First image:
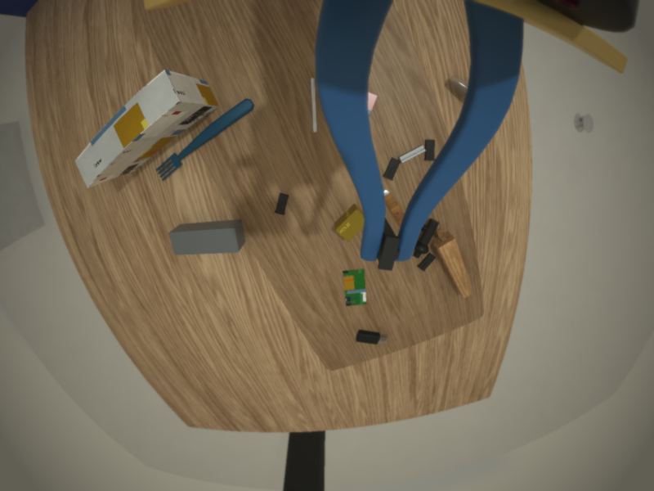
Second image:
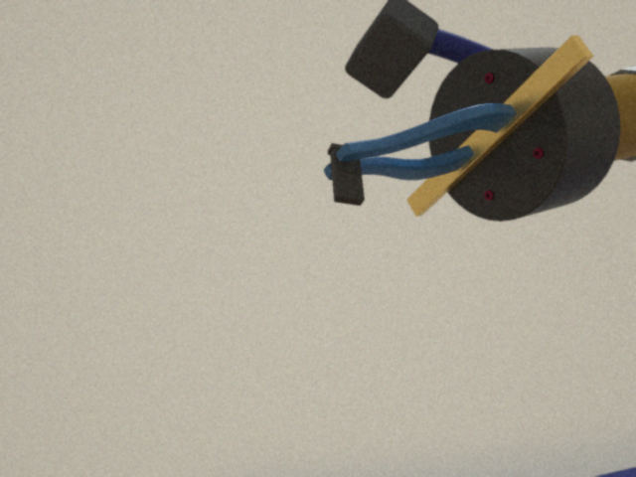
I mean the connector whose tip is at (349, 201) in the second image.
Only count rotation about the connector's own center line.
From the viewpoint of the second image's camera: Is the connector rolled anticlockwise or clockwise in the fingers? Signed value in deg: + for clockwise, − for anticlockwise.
-7

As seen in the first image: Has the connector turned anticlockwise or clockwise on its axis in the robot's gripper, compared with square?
Clockwise
